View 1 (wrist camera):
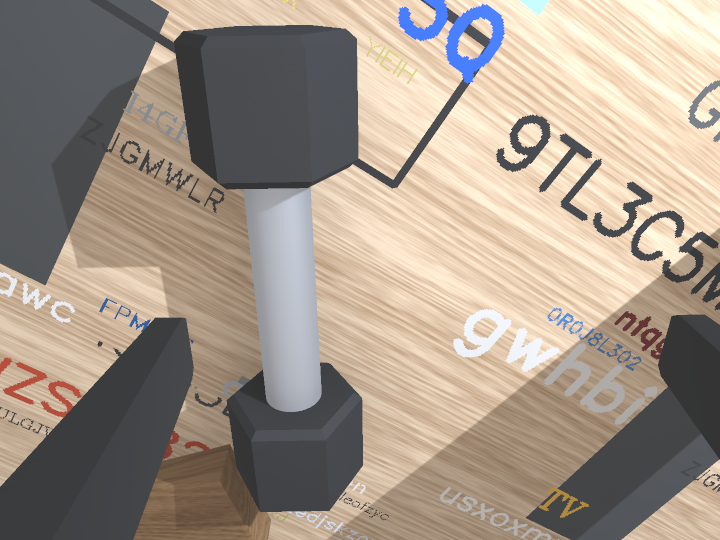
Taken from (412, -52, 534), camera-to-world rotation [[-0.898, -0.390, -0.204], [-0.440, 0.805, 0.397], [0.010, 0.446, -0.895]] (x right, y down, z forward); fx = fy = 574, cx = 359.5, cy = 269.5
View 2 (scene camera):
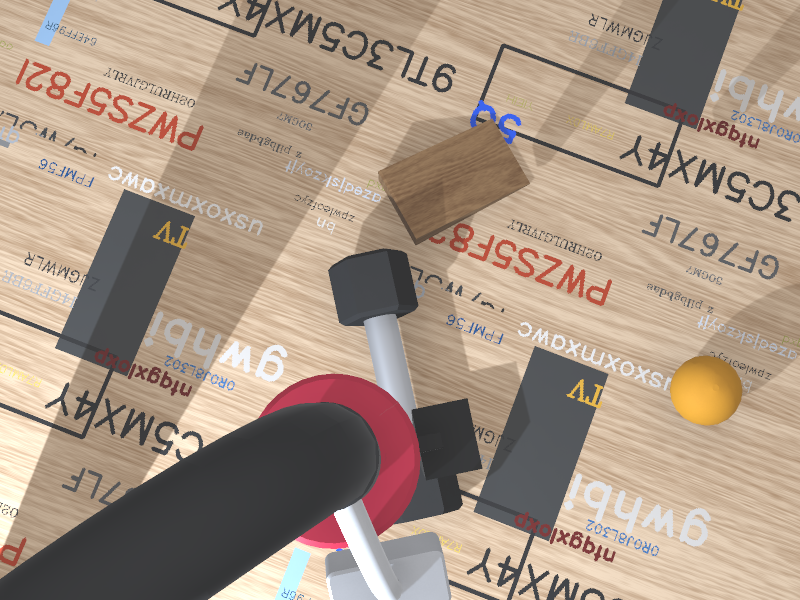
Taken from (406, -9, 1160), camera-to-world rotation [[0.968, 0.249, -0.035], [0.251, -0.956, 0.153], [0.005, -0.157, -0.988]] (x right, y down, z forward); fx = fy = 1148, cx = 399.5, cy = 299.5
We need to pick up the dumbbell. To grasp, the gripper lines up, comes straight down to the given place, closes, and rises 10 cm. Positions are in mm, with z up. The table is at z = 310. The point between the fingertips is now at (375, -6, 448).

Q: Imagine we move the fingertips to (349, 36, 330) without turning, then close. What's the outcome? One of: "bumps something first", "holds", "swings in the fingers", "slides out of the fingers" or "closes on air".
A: bumps something first
